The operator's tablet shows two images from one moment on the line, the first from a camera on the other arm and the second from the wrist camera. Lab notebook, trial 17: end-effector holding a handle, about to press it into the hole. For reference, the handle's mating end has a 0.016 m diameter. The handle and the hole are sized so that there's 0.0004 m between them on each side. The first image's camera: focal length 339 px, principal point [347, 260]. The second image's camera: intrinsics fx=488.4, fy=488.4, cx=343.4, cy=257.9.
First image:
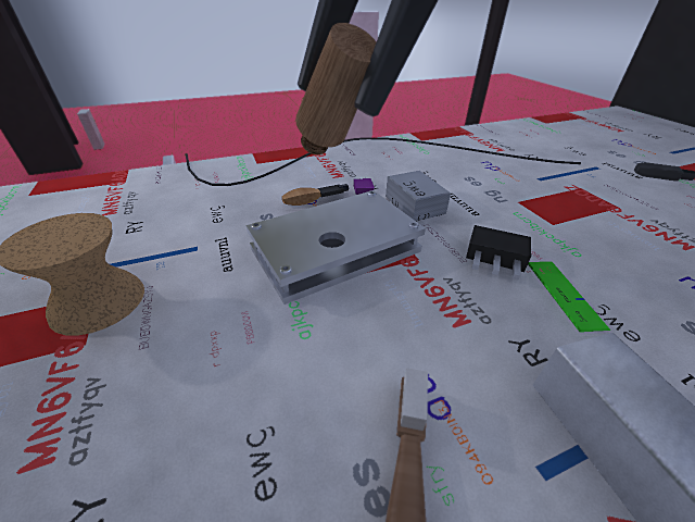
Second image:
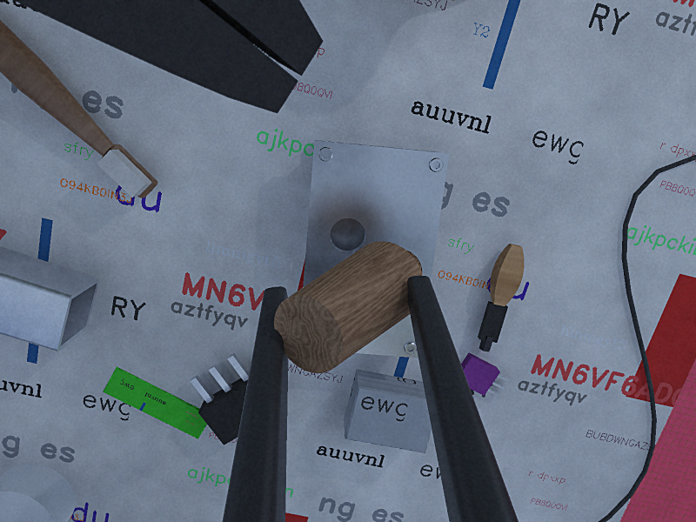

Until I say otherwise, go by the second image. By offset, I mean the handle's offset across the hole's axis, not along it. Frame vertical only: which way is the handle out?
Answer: Toward the bottom
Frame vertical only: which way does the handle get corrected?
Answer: Toward the top
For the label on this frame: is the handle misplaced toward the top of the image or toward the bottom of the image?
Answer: Bottom
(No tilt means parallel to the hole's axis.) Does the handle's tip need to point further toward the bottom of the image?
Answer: Yes
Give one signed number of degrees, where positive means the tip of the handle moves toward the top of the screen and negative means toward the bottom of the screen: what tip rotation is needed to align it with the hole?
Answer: -3
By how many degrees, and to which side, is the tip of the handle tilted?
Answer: 32° to the right
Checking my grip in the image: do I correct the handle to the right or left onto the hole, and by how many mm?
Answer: Left, 18 mm
